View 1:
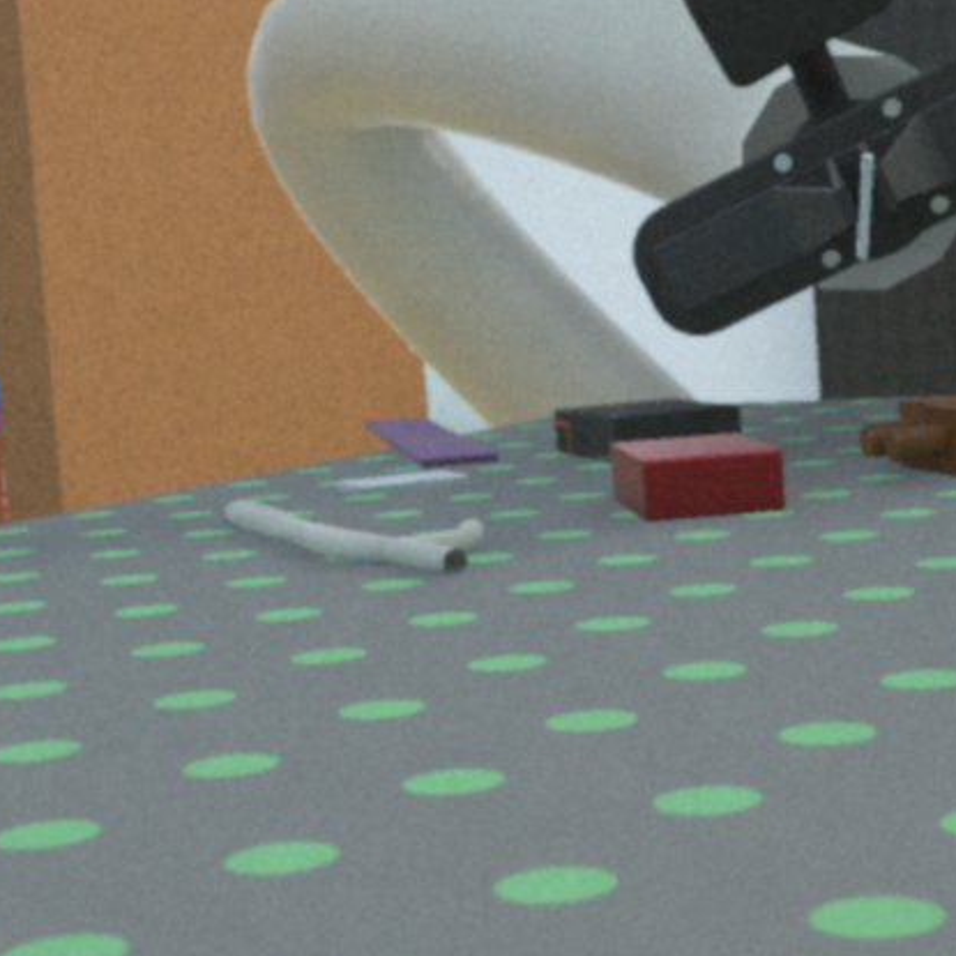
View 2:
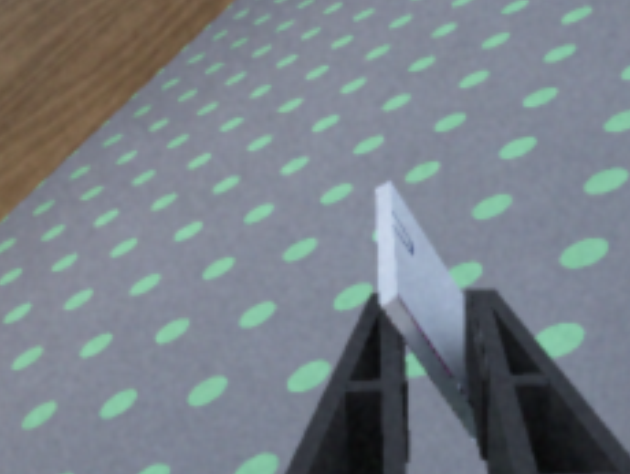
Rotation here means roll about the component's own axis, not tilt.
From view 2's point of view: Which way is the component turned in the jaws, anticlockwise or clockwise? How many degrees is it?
Anticlockwise, 29°
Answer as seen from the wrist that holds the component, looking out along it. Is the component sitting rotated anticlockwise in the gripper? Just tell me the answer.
Yes
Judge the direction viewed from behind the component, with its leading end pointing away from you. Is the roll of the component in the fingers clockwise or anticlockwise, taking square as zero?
Anticlockwise
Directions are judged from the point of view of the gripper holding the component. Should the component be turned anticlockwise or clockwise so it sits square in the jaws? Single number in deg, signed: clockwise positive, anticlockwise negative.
29
